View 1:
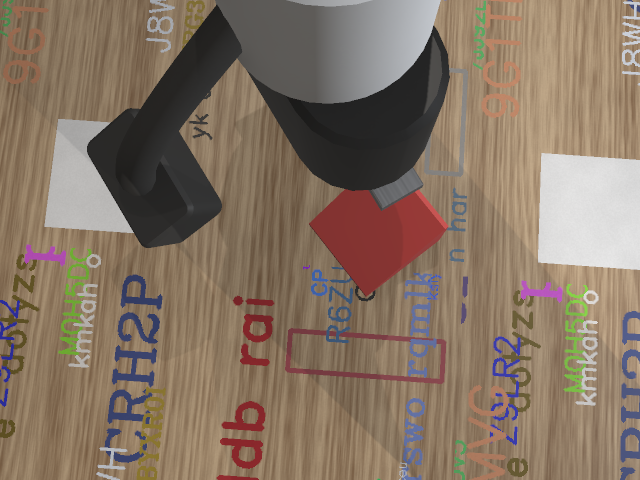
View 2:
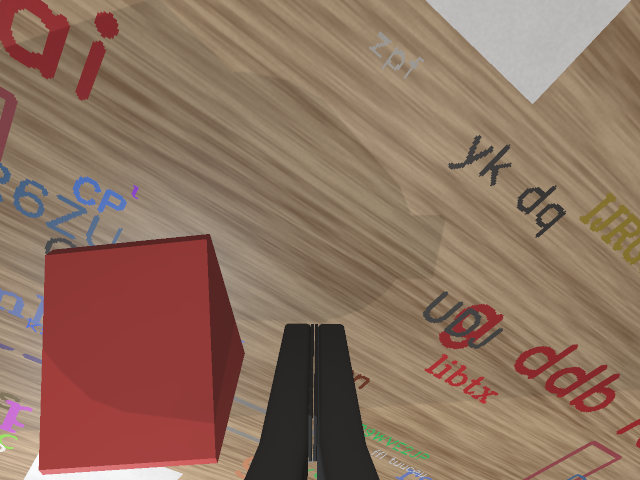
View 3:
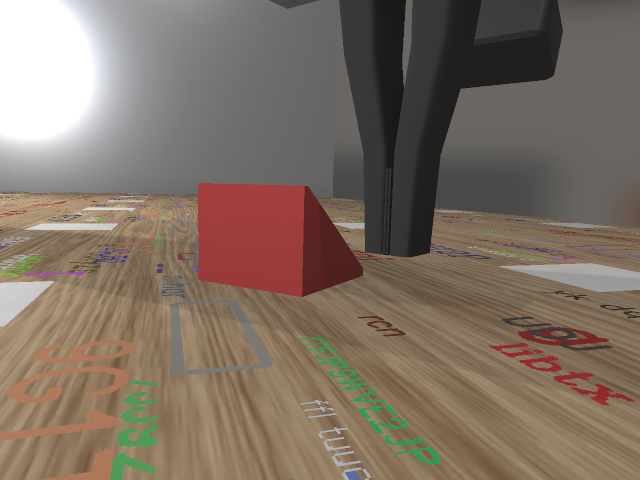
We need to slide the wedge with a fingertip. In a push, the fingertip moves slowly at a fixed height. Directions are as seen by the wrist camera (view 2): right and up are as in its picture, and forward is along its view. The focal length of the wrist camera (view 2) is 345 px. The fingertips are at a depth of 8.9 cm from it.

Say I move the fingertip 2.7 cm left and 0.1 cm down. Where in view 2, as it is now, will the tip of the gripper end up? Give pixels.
(209, 349)

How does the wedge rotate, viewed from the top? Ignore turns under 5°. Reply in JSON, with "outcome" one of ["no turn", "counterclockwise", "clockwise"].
{"outcome": "no turn"}

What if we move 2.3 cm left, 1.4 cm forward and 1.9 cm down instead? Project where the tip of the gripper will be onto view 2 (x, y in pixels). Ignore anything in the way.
(238, 393)
